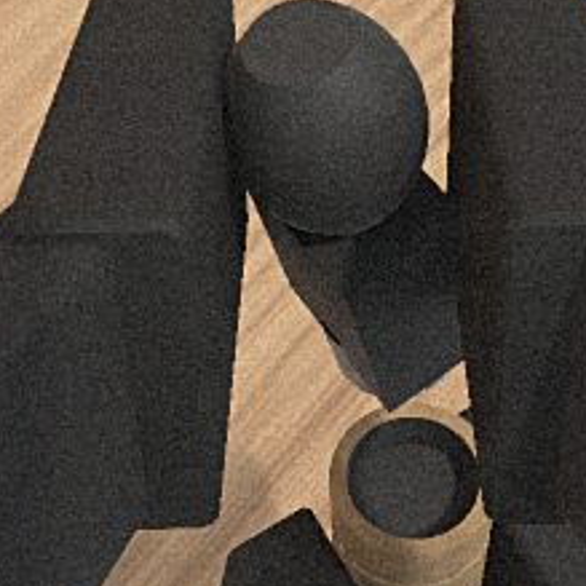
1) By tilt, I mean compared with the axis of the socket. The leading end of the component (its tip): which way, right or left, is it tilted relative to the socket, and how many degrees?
Right, 10°
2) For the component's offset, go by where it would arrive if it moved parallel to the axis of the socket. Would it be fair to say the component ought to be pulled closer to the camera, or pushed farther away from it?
pulled
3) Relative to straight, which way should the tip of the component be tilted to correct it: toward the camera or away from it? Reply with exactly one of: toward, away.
toward
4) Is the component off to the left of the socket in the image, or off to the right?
It's off to the left.
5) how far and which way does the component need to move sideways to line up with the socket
2.0 mm right
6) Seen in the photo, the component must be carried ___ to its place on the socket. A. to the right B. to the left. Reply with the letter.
A
